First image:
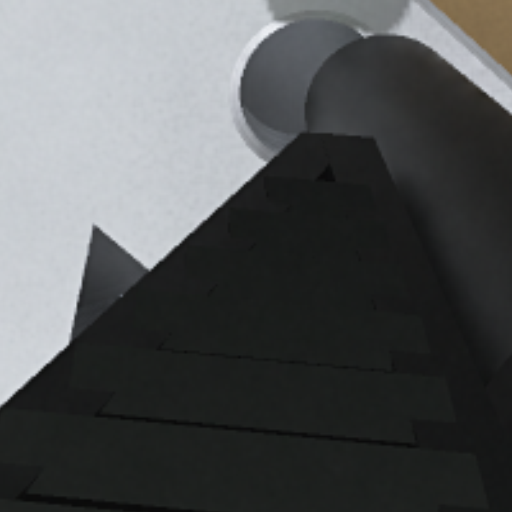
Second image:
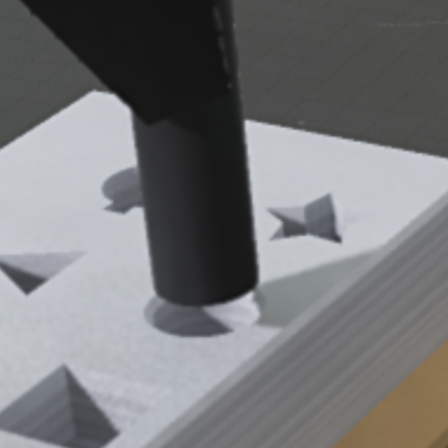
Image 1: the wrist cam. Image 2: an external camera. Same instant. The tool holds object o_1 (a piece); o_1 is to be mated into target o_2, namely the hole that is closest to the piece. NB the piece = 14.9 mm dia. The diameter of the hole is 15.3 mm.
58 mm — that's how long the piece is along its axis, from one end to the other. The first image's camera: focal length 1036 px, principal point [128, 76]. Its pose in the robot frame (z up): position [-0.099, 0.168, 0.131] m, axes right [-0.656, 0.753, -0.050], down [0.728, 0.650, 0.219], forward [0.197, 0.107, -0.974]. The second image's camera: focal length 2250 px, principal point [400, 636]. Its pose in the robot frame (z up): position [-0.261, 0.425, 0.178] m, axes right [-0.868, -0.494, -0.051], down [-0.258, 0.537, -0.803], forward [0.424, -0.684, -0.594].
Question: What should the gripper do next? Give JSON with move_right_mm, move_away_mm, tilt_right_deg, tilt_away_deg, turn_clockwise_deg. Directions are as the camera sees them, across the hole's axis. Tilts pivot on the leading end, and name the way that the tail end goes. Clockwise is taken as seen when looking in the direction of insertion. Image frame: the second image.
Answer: {"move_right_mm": -0.6, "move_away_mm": 5.5, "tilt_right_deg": 0, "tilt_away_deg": 0, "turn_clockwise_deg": 0}
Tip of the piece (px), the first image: [382, 110]
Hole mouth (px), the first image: [314, 94]
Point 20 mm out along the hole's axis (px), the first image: [344, 150]
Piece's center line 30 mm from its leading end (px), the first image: [466, 221]
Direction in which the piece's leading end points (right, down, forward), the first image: [0.05, -0.22, 0.97]
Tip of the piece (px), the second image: [206, 281]
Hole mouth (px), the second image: [205, 307]
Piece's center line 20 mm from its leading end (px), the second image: [191, 147]
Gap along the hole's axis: 6.9 mm
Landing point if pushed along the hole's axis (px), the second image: [211, 325]
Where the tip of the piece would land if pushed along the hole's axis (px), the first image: [369, 93]
